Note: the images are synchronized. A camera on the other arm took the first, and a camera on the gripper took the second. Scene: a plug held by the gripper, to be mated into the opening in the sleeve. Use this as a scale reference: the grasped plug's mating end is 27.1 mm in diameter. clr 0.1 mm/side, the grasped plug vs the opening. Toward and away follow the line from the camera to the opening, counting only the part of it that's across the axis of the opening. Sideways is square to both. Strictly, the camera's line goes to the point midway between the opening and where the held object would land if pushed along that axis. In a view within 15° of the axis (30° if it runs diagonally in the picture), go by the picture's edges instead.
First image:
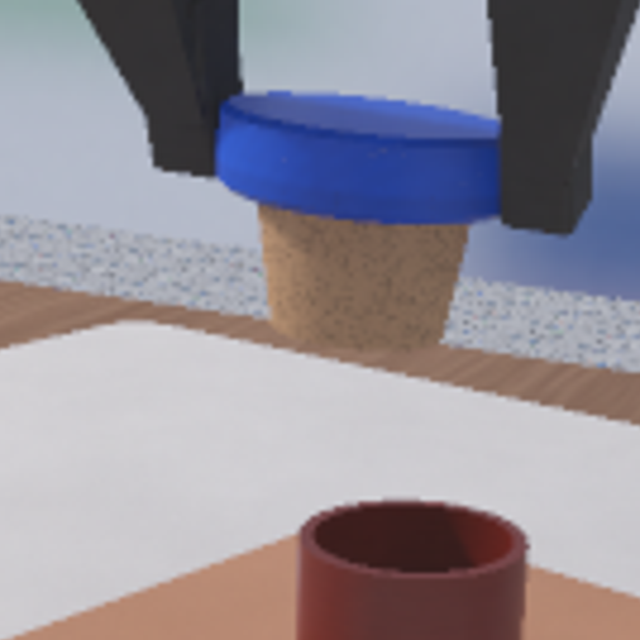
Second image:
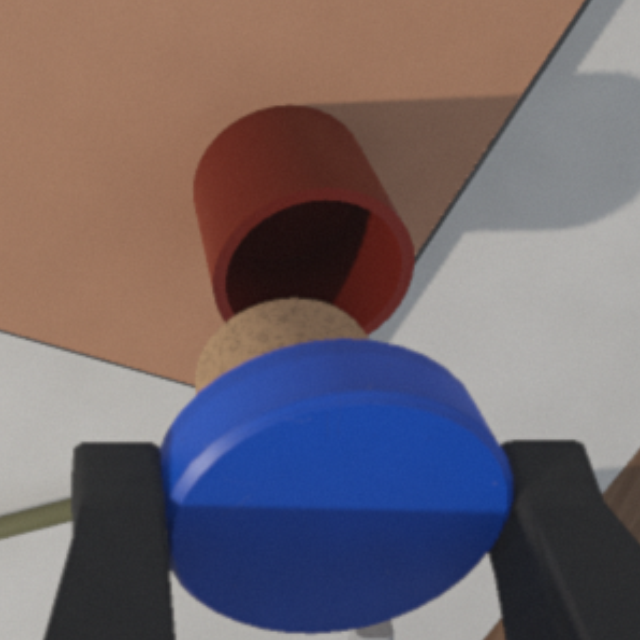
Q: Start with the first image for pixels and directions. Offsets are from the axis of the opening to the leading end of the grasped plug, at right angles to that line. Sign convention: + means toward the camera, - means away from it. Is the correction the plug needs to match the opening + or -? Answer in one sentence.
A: The correction is +.
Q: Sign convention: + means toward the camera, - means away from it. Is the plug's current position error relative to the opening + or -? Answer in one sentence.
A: The error is -.
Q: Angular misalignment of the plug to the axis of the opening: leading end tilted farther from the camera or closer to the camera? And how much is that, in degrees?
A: 1° farther
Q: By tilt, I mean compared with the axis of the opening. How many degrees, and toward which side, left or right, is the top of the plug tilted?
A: 2 degrees, right
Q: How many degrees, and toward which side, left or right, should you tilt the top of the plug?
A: 2 degrees, left
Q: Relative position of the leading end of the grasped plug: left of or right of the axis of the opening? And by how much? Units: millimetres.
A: 8.6 mm left
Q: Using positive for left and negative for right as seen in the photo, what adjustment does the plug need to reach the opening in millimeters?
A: -8.6 mm
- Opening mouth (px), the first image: [414, 536]
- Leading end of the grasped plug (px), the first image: [357, 328]
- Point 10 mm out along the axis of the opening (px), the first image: [417, 467]
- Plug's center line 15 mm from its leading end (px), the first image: [365, 216]
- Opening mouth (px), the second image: [312, 277]
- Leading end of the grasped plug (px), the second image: [281, 370]
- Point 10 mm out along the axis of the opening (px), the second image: [326, 313]
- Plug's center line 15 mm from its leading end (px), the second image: [308, 447]
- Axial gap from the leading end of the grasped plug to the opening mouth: 27.2 mm
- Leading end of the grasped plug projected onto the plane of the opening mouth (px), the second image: [250, 261]
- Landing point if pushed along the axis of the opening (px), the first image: [351, 520]
